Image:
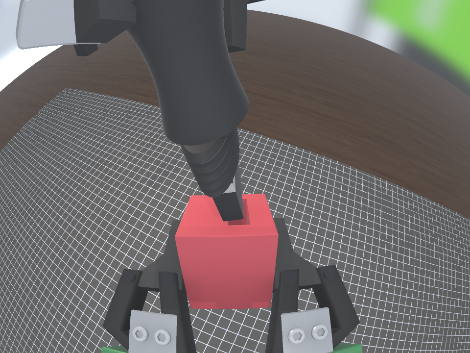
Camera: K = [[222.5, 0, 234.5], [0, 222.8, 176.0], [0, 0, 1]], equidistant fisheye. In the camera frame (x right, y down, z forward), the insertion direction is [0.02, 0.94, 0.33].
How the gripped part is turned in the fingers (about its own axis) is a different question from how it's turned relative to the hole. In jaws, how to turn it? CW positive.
+33.3°
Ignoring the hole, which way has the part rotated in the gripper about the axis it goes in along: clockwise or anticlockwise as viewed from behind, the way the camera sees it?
anticlockwise
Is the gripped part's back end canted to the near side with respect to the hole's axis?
Yes
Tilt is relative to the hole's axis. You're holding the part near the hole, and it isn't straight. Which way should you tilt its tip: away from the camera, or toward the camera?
toward
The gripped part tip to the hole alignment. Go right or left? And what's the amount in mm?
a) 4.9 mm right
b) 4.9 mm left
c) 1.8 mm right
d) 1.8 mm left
c
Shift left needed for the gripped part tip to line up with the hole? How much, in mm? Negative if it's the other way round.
-1.8
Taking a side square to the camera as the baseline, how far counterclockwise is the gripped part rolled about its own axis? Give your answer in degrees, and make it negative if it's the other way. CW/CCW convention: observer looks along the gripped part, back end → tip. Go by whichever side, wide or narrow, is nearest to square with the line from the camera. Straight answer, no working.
-13.1
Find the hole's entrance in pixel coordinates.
(238, 210)
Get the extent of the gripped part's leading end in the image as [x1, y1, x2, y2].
[224, 177, 243, 221]
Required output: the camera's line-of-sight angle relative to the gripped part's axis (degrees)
36.6 degrees
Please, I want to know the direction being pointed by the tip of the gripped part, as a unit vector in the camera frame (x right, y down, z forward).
[0.18, 0.64, 0.75]
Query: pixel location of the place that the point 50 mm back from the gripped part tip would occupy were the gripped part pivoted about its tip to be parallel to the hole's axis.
(229, 56)
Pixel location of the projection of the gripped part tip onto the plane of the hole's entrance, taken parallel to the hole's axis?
(233, 210)
